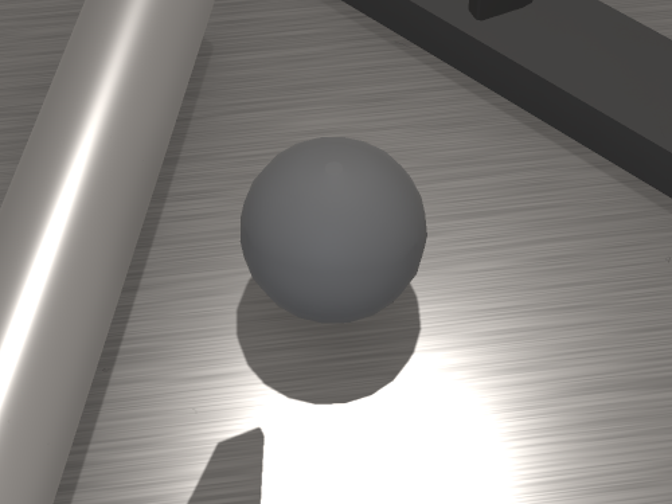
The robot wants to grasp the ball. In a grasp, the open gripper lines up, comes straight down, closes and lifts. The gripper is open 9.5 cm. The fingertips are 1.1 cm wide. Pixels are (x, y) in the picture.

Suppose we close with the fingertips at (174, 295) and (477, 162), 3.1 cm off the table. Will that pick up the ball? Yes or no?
Yes
